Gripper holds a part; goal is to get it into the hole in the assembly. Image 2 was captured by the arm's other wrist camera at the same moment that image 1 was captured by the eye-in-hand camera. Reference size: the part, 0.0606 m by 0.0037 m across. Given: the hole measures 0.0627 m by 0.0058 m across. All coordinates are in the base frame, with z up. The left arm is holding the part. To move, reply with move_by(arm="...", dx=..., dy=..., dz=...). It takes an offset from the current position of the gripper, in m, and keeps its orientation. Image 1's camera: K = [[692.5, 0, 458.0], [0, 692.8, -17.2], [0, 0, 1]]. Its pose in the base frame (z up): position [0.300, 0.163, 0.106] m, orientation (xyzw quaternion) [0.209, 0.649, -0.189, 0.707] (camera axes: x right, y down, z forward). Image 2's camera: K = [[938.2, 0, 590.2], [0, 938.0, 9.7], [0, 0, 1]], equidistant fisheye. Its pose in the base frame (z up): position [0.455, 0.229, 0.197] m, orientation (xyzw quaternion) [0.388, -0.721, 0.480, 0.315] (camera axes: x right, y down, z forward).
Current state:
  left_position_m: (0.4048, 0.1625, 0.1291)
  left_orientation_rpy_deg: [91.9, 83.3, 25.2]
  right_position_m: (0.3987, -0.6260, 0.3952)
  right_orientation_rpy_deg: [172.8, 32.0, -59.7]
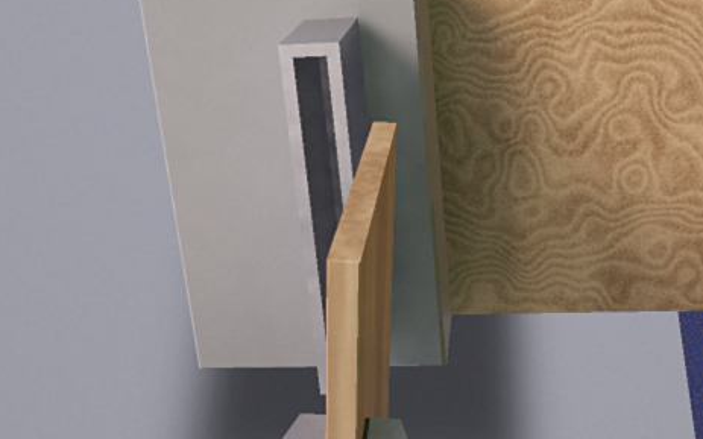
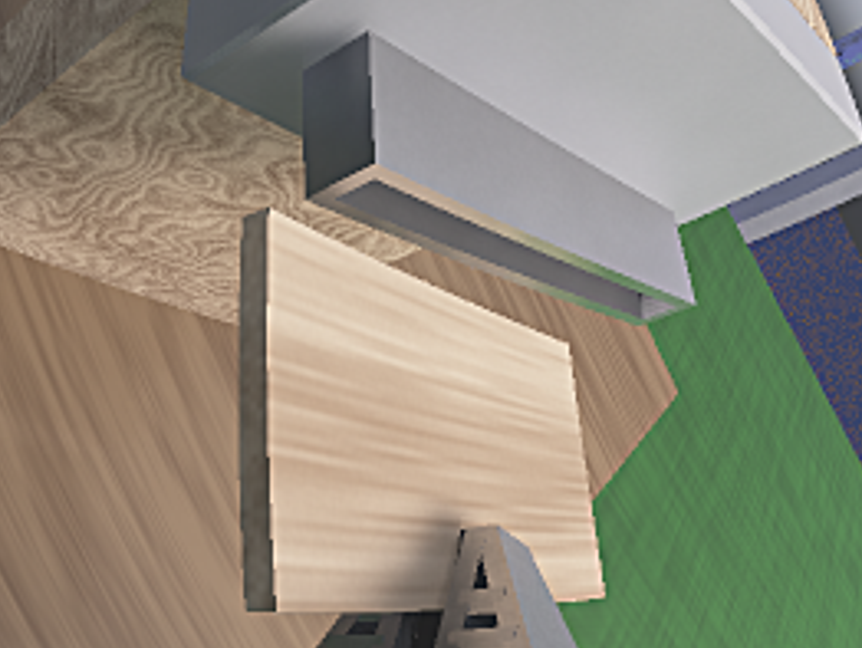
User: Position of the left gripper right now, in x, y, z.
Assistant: (0.4048, 0.1625, 0.1291)
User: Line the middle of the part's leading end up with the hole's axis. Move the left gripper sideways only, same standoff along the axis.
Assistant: move_by(arm="left", dx=-0.0066, dy=-0.0066, dz=0.0088)
